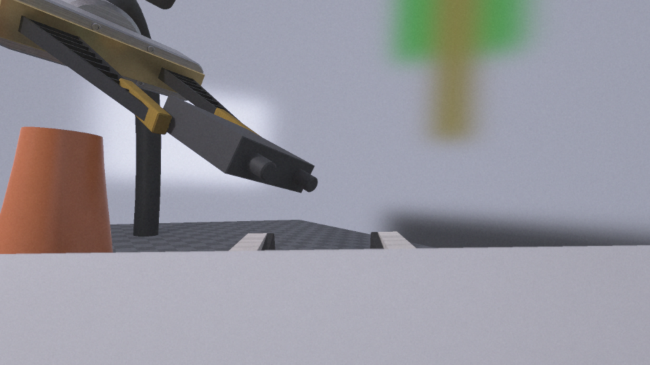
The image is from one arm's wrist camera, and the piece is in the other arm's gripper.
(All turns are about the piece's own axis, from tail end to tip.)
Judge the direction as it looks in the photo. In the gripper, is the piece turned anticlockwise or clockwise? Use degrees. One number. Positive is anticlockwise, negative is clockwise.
-7
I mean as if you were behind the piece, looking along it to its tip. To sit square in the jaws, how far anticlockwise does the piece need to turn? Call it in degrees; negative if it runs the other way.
-7
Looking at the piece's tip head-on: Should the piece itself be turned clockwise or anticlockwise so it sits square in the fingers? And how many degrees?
anticlockwise, 7 degrees
